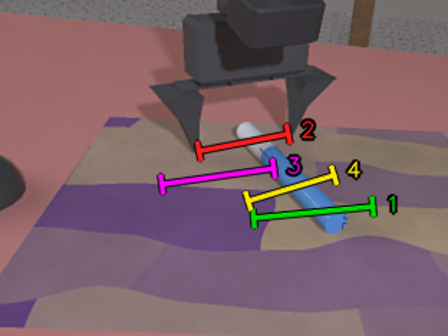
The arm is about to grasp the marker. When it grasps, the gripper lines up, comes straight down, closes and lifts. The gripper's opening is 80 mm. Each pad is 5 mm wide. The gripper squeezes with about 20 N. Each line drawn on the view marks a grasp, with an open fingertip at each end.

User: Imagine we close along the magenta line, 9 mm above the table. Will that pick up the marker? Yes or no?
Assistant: No
